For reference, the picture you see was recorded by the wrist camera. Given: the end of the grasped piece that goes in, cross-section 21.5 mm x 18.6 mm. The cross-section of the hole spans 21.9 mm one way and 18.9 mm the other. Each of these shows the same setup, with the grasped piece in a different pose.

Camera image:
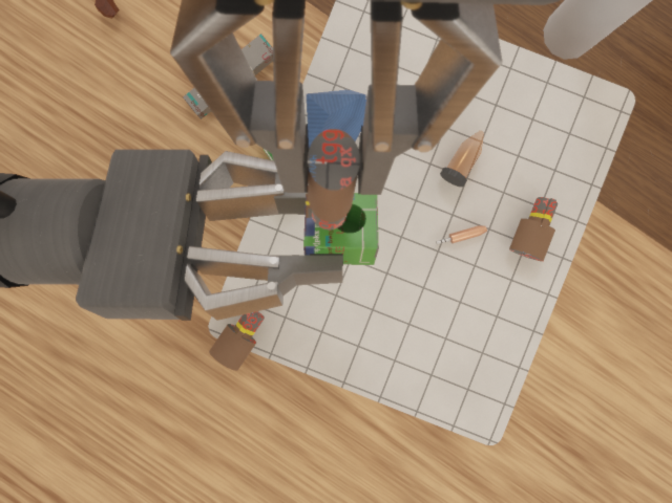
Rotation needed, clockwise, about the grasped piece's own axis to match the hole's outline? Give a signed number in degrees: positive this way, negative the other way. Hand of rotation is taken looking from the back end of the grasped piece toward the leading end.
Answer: -1
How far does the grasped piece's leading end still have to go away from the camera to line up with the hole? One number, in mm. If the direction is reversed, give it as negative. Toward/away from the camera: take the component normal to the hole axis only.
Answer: 2.9
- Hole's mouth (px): (349, 218)
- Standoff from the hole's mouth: 7.7 mm

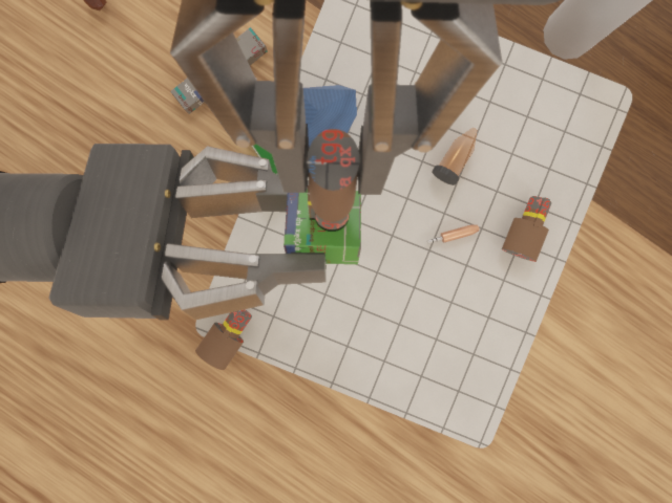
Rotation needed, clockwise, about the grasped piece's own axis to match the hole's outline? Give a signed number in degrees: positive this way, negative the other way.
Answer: 0
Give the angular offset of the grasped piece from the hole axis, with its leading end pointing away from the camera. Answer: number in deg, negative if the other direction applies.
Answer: 0
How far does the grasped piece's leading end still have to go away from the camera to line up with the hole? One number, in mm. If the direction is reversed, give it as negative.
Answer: 0.0
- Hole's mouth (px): (331, 216)
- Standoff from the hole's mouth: 1.5 mm

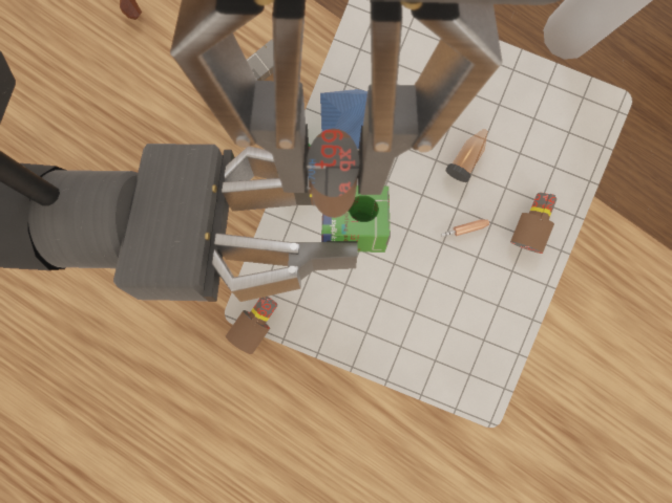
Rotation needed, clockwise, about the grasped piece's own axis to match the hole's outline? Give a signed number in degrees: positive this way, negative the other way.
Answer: 0
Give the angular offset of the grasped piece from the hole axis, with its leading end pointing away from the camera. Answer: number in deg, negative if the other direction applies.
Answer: 10
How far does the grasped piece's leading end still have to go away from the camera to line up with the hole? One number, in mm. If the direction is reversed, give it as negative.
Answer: 11.5
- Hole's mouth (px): (363, 208)
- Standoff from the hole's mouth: 24.9 mm

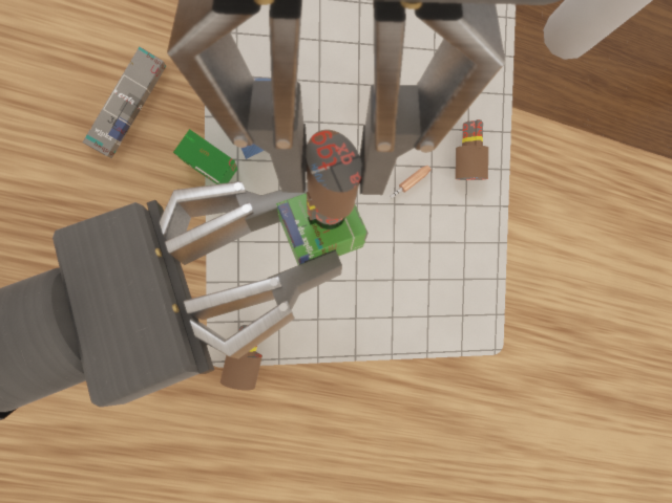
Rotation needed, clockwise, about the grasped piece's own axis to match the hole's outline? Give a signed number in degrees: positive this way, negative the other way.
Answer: 0
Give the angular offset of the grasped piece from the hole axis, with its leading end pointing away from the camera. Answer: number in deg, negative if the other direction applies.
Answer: 0
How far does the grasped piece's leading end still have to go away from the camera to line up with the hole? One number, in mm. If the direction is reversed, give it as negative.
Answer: 0.0
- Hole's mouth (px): (329, 213)
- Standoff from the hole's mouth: 6.0 mm

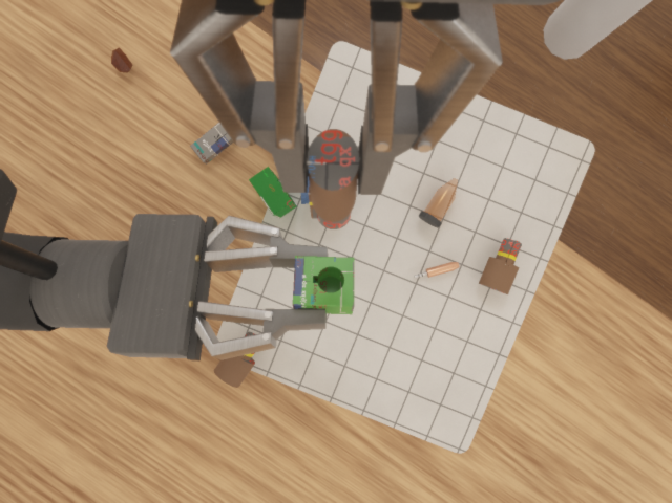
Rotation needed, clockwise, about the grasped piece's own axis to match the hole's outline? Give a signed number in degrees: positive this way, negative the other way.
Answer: 0
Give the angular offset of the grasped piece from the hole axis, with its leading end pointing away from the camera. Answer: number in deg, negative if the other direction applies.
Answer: -2
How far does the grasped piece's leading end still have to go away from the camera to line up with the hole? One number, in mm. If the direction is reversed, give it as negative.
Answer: -16.7
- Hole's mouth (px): (330, 279)
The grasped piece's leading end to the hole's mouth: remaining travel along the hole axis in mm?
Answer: Unclear from this far: probably 44 to 73 mm. A closer look would help.

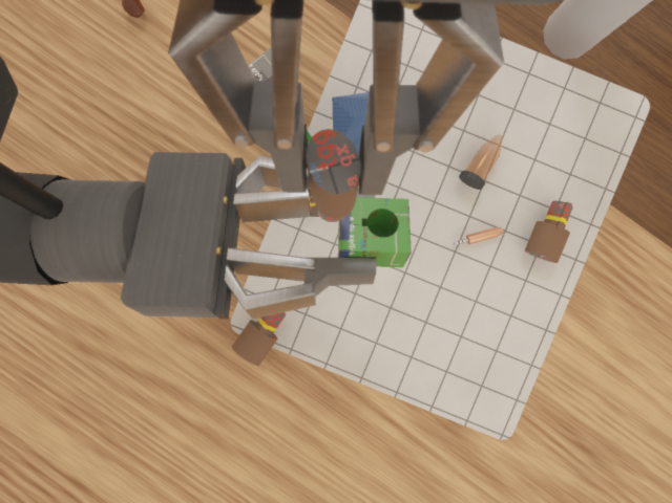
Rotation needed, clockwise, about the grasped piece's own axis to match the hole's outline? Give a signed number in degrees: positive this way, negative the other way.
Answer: 18
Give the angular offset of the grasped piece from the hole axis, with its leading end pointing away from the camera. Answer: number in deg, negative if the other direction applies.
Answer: 6
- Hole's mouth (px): (382, 222)
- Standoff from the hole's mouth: 17.2 mm

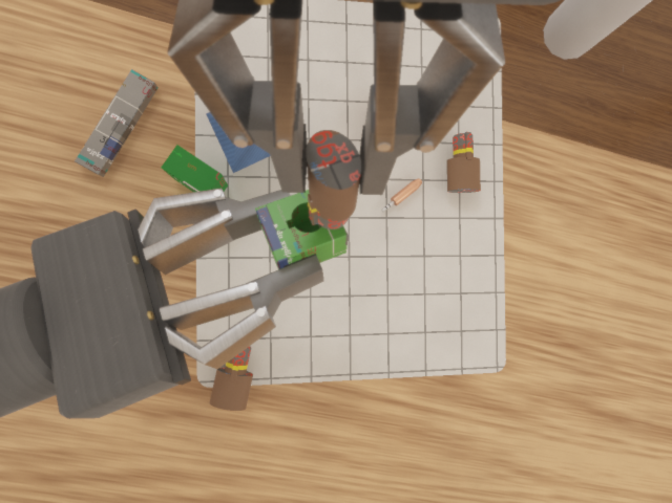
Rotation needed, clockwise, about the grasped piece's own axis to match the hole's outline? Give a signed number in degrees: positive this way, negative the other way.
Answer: -2
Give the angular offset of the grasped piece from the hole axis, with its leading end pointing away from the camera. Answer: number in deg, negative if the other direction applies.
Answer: 0
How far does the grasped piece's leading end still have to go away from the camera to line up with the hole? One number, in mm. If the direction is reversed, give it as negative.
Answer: 0.5
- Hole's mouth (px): (308, 217)
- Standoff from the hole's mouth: 3.1 mm

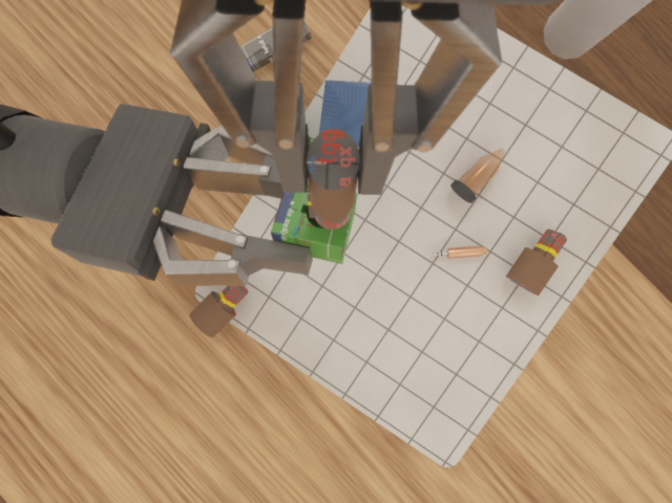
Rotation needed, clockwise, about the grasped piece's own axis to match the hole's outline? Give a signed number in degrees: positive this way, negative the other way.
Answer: 12
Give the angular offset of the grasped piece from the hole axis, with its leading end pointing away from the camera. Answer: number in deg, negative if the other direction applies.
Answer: -2
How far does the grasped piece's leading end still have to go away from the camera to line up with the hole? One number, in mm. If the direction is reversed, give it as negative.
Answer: 3.6
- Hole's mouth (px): (323, 213)
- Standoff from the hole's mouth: 4.8 mm
